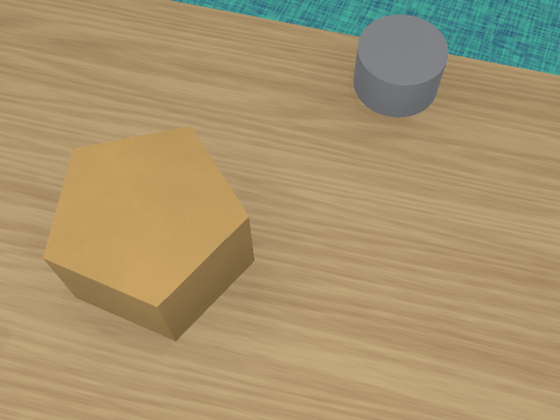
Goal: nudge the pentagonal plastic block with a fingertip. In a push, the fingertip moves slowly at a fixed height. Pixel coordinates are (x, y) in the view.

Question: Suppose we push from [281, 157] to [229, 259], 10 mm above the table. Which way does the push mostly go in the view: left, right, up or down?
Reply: down

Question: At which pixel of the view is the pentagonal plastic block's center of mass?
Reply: [153, 231]

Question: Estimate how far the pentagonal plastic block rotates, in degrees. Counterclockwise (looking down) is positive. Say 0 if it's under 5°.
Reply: -16
